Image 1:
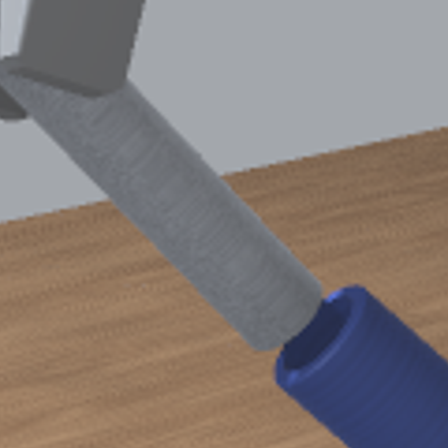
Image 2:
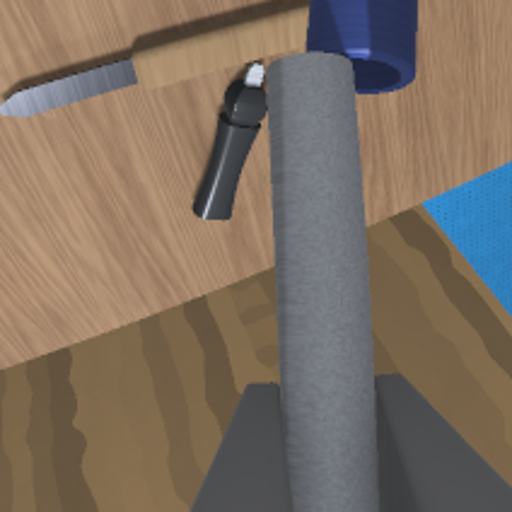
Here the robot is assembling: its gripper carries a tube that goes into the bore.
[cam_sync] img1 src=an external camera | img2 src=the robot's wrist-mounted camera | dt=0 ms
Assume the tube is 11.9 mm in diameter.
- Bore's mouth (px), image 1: (317, 333)
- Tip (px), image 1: (286, 315)
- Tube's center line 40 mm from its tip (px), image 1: (83, 102)
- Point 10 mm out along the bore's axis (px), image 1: (259, 282)
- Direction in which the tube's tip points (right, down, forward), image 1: [0.65, 0.68, 0.32]
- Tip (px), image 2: (309, 68)
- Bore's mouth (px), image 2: (359, 74)
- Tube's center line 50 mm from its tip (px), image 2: (329, 446)
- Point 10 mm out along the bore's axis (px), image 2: (354, 141)
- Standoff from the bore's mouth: 1.7 mm
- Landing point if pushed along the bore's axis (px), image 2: (310, 57)
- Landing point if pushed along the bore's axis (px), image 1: (295, 323)
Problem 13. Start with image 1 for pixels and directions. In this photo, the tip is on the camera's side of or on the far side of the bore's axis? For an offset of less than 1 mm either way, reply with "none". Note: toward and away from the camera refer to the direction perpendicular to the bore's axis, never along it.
Far side
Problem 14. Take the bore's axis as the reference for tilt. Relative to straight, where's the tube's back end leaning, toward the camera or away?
It's leaning toward the camera.
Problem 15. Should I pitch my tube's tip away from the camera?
No.
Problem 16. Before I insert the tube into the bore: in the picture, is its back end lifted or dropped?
Lifted
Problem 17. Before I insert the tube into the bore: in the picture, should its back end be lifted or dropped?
Dropped
